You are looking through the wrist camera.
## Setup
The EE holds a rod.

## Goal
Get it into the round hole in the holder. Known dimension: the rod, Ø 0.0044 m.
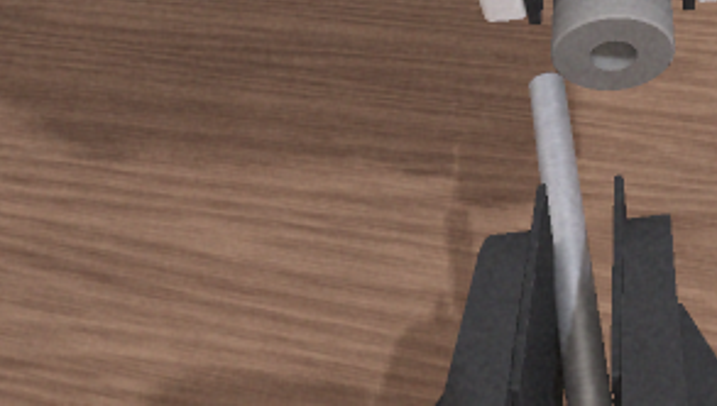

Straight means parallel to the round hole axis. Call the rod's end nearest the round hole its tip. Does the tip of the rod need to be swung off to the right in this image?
Yes.

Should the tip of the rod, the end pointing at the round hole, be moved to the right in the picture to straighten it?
Yes

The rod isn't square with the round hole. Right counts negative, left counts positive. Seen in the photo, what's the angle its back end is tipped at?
-9°

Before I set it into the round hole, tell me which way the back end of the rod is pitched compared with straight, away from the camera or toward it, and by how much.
Away from the camera by 2°

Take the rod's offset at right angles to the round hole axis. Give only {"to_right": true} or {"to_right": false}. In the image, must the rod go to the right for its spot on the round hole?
{"to_right": true}

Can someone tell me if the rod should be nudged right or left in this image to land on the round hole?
It should be nudged right.

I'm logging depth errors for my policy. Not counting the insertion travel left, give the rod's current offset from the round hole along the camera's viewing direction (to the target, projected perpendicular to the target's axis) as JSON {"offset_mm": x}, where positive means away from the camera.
{"offset_mm": 2.6}

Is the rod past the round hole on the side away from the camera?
Yes

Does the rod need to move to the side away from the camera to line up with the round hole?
No
